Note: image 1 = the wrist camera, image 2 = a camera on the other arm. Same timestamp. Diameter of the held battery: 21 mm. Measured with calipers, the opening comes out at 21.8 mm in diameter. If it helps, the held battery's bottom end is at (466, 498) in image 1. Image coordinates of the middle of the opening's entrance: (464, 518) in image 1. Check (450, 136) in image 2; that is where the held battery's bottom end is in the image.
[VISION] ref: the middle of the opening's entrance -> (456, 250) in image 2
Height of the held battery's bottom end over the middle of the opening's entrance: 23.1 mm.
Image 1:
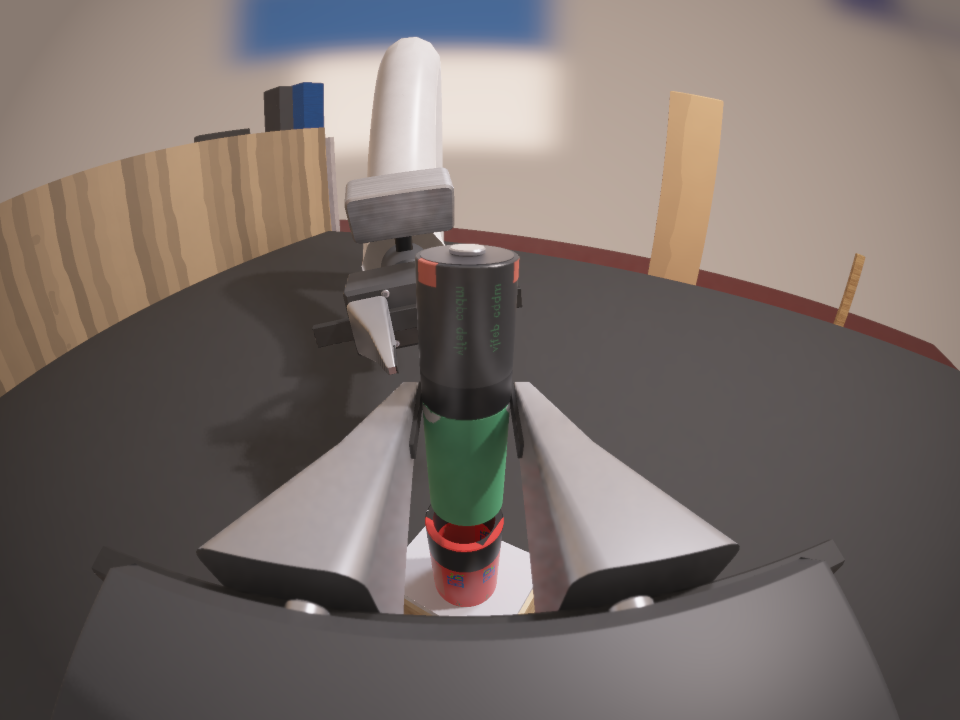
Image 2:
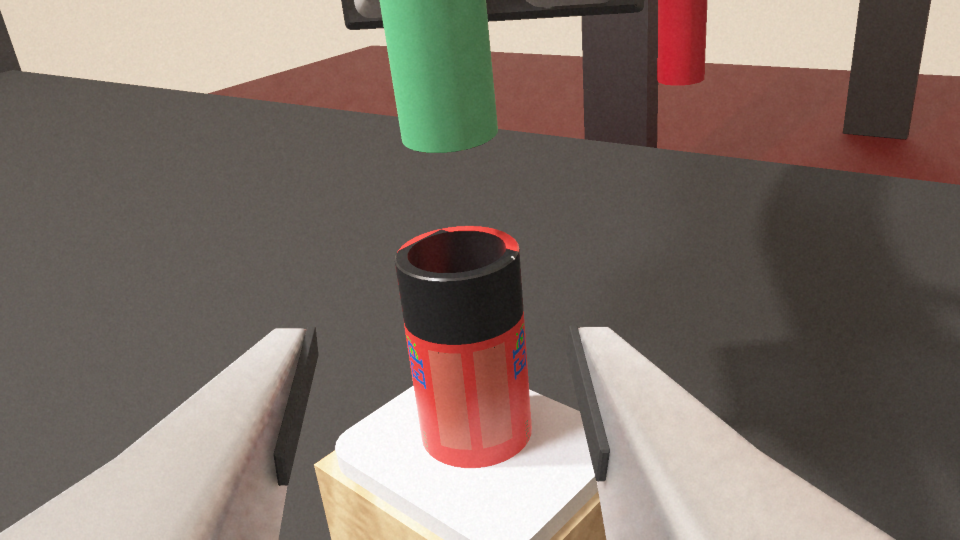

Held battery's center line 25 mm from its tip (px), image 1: (466, 432)
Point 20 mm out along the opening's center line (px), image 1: (463, 481)
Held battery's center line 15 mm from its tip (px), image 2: (441, 67)
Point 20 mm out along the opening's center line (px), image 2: (447, 164)
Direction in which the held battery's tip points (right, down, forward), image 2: [0.10, 0.86, 0.50]
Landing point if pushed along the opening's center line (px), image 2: (460, 233)
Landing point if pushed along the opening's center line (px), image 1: (467, 540)
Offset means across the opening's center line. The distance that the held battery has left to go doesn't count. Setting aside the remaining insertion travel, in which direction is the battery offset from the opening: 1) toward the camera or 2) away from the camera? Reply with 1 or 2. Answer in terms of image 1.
1
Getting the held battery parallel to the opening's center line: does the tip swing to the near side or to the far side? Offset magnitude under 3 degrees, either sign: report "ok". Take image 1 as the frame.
Far side
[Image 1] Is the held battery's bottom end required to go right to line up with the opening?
No
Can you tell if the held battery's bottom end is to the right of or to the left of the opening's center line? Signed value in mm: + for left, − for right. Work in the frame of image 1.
-1
